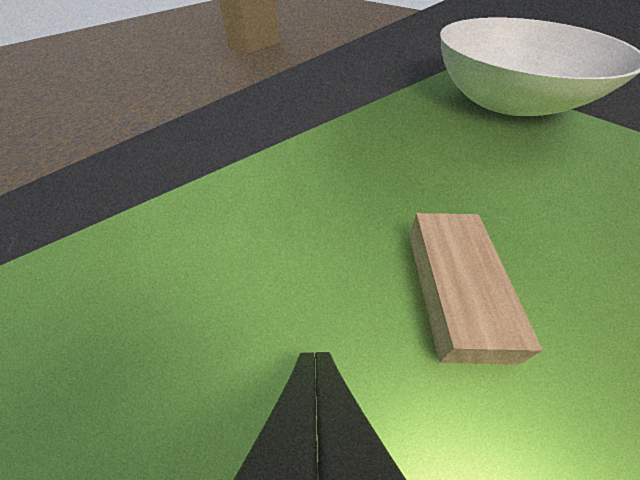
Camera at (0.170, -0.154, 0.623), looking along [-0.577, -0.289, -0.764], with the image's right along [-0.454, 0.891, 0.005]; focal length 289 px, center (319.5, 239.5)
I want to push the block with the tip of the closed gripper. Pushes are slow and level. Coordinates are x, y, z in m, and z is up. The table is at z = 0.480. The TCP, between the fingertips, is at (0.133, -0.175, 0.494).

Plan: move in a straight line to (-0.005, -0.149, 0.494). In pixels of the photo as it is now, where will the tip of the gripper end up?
(442, 190)

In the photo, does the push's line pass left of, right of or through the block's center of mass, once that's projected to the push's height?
Left of it

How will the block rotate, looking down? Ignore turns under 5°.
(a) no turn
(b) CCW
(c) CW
c
